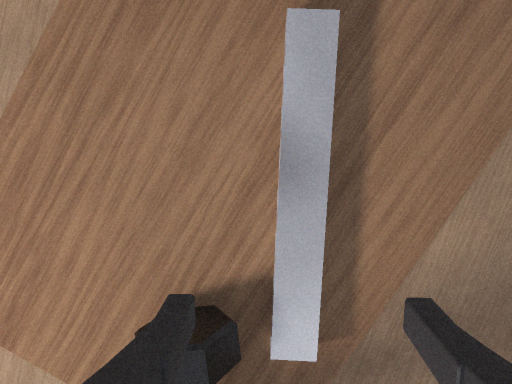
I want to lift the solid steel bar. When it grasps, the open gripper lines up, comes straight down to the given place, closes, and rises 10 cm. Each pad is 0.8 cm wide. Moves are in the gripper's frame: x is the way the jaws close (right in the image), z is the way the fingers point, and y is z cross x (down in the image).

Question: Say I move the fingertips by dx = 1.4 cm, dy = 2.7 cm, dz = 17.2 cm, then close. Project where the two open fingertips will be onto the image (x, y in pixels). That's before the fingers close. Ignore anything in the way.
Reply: [255, 243] and [344, 244]

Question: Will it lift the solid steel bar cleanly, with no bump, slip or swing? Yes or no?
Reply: No

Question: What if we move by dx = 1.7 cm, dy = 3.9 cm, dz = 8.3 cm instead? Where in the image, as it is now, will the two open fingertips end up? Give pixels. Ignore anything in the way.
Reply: [257, 313] and [382, 315]
